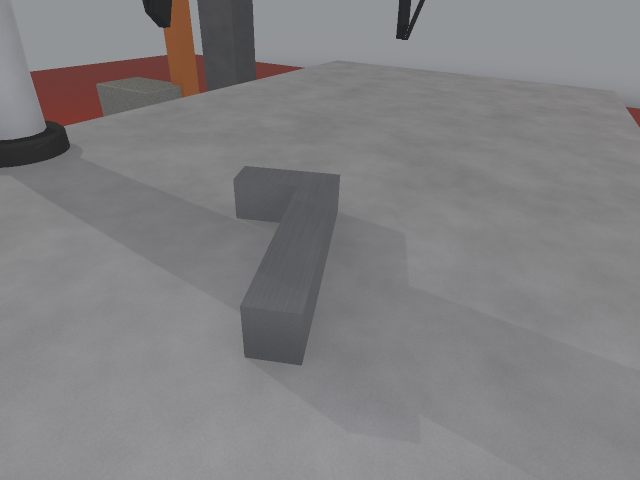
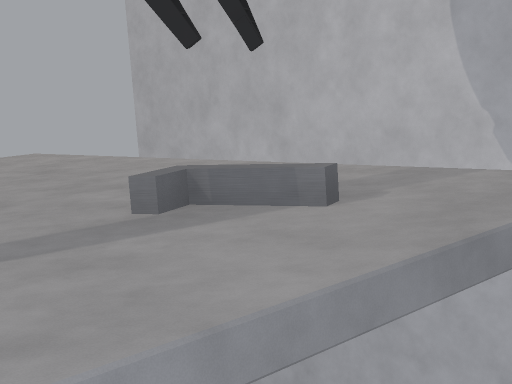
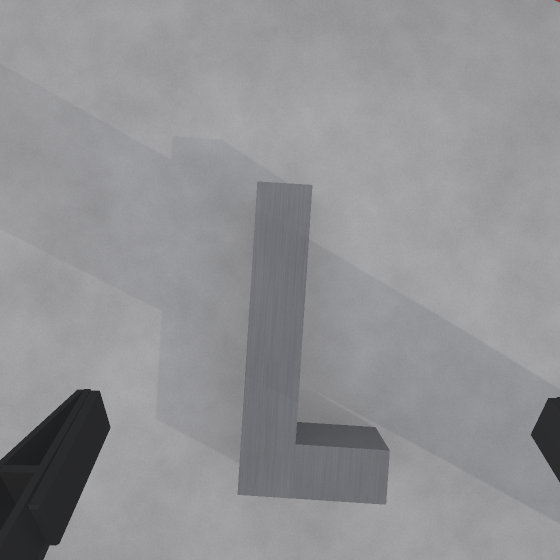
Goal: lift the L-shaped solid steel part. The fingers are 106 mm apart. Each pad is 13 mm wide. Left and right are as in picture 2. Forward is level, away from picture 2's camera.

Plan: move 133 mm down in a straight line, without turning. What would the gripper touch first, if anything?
The table
